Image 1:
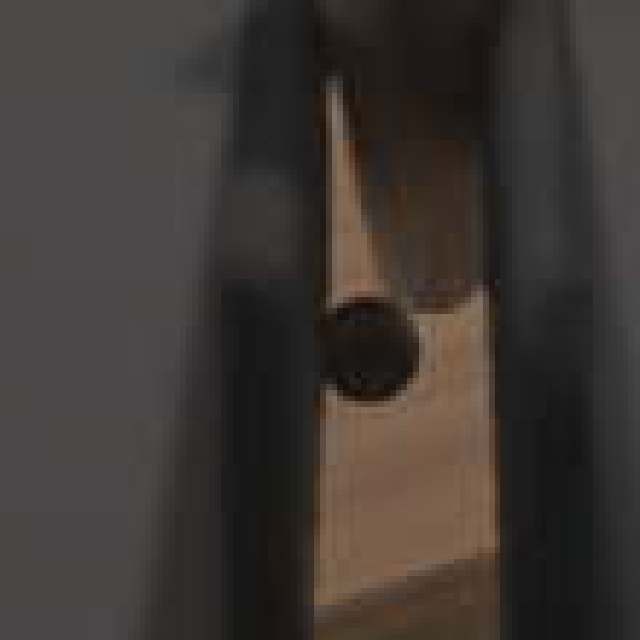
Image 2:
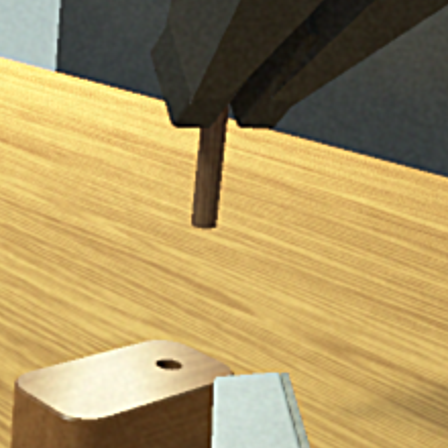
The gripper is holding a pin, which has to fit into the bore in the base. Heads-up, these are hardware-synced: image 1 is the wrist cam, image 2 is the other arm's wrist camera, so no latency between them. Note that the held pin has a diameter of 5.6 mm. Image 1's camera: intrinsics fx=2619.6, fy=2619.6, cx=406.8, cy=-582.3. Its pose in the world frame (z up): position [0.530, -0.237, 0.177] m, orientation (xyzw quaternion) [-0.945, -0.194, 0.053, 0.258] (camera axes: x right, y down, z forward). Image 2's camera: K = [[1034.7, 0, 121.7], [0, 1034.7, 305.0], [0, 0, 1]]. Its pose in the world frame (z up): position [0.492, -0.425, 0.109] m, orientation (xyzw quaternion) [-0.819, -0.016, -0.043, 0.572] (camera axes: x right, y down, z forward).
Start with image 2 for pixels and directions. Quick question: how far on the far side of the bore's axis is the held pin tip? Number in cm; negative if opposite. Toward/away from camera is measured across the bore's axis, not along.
-0.02
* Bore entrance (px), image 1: [368, 349]
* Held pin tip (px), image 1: [430, 254]
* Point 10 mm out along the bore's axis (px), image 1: [365, 312]
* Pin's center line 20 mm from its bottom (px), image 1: [418, 147]
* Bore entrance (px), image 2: [168, 364]
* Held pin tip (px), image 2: [203, 224]
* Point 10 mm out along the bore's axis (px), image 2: [173, 323]
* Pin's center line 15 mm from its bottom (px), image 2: [210, 156]
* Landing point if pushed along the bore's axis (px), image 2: [186, 367]
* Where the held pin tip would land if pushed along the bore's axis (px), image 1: [426, 389]
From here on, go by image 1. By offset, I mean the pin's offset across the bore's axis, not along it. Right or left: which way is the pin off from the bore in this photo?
It's off to the right.
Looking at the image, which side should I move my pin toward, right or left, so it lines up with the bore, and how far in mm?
Left, 3.4 mm
